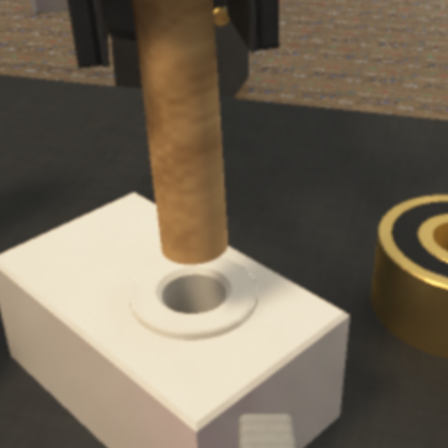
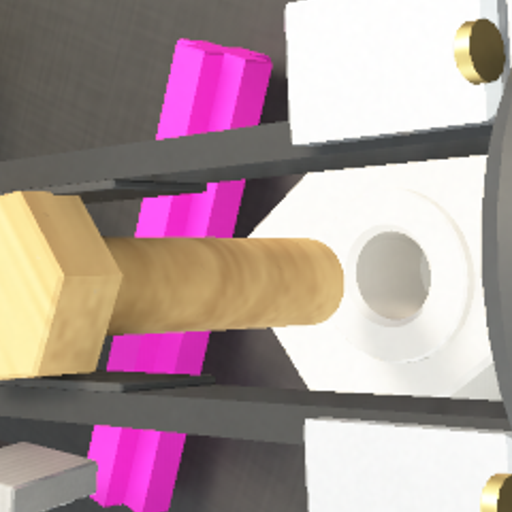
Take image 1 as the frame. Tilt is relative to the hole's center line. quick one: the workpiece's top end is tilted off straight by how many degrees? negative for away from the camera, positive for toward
-2°

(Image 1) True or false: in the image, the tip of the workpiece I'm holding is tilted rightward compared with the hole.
True

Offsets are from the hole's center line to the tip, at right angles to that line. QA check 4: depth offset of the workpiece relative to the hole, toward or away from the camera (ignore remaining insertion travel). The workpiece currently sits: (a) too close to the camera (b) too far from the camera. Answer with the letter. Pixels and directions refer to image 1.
a

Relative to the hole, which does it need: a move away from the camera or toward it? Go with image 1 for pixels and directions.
away

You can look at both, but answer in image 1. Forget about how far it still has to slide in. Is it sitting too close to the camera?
Yes
